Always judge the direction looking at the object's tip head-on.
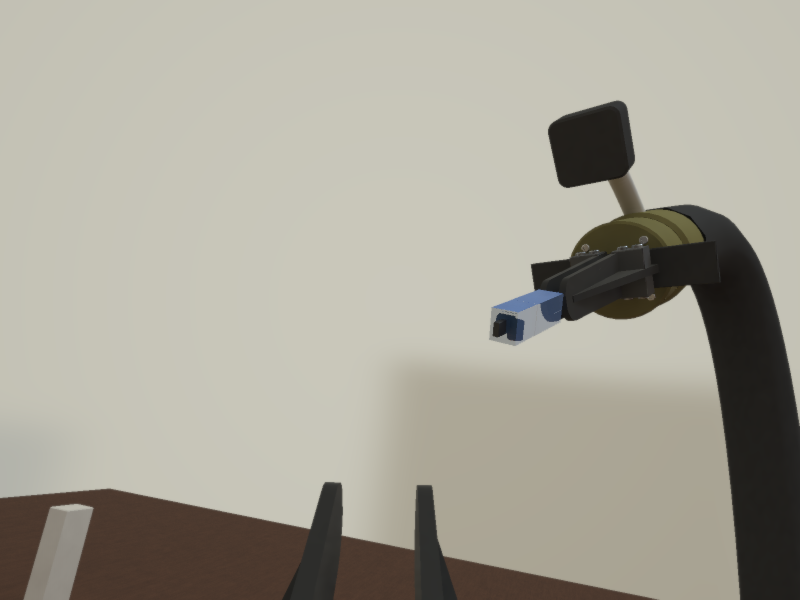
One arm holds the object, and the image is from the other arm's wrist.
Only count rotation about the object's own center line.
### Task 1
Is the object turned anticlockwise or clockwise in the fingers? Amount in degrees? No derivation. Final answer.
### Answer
14° clockwise
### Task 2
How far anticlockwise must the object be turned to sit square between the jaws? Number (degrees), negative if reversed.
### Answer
14
